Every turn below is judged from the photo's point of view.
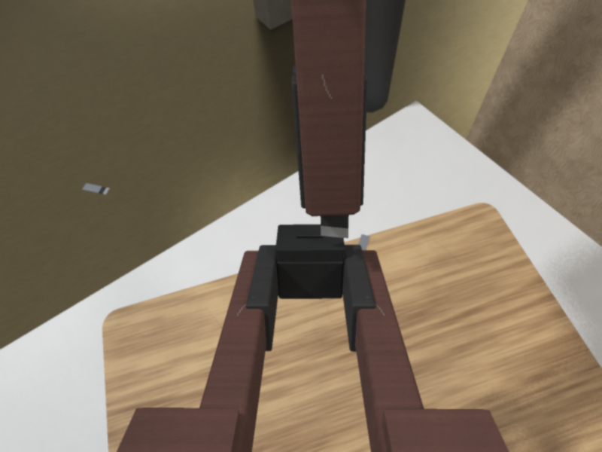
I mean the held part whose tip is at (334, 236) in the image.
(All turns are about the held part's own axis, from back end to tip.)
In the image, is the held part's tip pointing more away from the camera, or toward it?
away
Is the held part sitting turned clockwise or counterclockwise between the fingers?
clockwise
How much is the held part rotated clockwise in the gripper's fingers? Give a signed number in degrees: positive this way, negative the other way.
+14
